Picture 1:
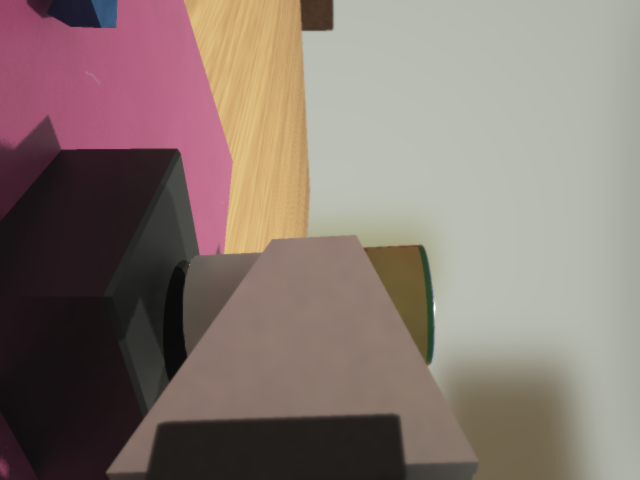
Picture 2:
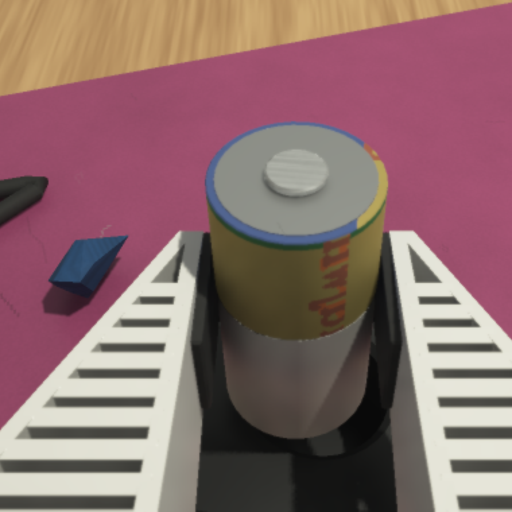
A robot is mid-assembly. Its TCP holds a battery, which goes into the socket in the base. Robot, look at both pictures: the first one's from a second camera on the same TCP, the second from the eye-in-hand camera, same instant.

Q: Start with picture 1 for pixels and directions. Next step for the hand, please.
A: Swing the battery's rear end 2 degrees toward the bottom of the picture, pivoting on its tip. Move the battery 2.5 mm toward the bottom of the picture and 4.0 mm away from the viewer. Then guide it straight in.
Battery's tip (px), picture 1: (198, 314)
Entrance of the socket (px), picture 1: (183, 325)
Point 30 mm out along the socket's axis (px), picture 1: (315, 325)
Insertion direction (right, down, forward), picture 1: [-1.00, 0.00, 0.04]
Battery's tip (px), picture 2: (296, 375)
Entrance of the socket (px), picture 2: (319, 385)
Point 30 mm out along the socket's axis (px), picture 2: (330, 287)
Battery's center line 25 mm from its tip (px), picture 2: (296, 289)
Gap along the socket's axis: 4.3 mm
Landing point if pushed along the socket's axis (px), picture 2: (295, 388)
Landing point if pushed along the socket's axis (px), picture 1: (178, 314)
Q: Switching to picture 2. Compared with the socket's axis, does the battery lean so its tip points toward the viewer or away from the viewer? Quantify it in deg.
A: Toward, 1 degree
